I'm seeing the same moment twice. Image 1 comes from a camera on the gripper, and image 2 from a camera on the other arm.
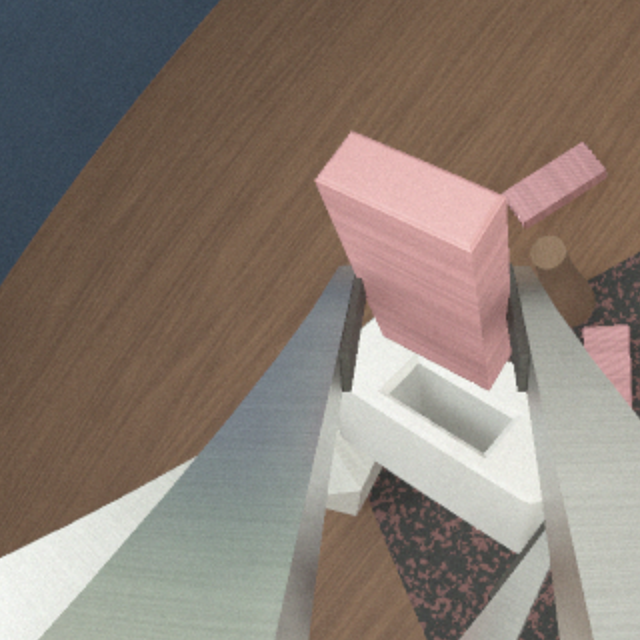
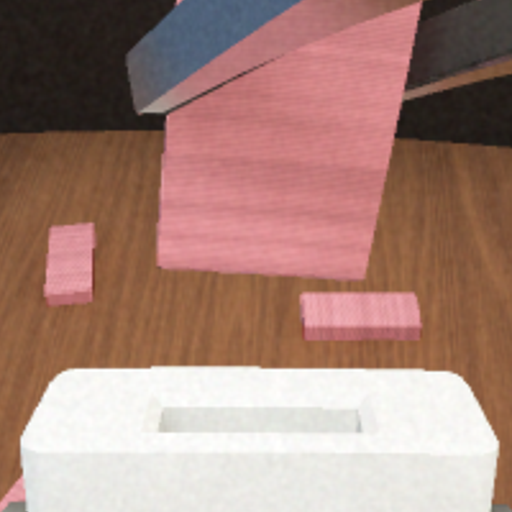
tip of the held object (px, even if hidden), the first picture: [447, 345]
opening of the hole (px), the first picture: [450, 402]
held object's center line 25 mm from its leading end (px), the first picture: [435, 298]
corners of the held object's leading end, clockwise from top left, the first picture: [408, 305], [506, 354], [487, 387], [388, 336]
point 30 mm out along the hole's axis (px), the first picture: [448, 323]
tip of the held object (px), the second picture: [258, 258]
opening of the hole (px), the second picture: [260, 411]
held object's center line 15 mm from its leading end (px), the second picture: [272, 156]
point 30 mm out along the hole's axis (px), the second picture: [261, 201]
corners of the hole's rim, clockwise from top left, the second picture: [162, 395], [357, 396], [365, 428], [154, 427]
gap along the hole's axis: 22 mm
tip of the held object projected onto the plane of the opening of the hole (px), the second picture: [257, 411]
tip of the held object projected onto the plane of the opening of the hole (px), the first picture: [448, 402]
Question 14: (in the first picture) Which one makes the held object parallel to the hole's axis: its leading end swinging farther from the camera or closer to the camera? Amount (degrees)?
17° closer
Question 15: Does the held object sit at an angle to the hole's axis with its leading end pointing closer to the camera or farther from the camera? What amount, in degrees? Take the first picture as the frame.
17° farther
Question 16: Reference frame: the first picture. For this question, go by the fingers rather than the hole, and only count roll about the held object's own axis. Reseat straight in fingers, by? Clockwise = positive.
-30°
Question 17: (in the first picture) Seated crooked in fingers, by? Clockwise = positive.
+30°
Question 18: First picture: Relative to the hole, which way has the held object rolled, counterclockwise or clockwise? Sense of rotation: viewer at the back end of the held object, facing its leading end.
counterclockwise
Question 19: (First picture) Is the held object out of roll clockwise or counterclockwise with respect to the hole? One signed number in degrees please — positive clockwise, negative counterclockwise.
-6
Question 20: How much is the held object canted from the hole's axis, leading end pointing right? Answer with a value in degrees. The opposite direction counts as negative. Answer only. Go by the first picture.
+5
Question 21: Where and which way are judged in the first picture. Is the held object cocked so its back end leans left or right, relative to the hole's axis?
left
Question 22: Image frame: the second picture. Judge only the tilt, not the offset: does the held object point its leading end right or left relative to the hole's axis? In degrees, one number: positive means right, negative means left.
-7
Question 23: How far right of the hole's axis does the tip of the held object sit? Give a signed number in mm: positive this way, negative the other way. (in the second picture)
0
